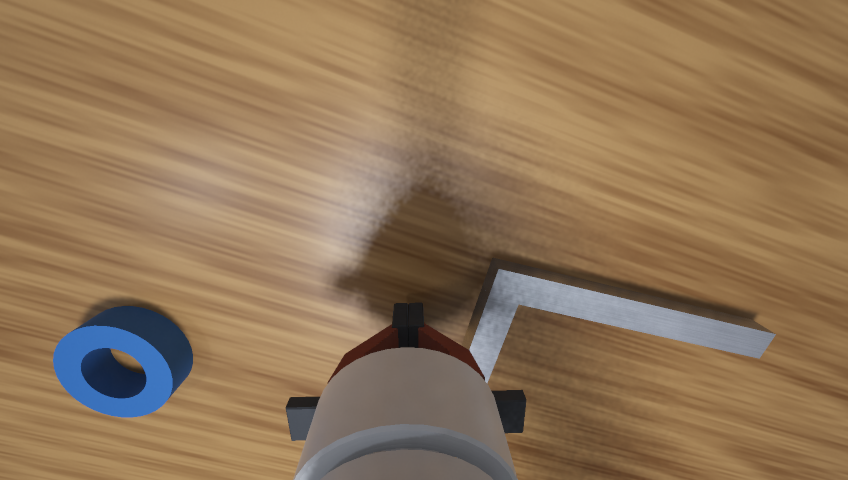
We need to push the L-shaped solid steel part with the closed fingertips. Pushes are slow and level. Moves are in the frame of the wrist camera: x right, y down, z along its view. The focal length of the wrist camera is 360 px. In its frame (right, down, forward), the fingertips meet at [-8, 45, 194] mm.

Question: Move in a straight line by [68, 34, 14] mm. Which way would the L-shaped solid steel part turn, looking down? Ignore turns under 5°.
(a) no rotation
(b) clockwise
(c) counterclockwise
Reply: c

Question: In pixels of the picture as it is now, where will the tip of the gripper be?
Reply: [528, 377]

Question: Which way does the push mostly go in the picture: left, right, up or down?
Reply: right

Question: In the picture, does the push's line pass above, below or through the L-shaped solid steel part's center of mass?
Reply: Below it

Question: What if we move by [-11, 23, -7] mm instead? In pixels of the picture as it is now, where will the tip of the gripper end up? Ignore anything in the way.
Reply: [386, 370]
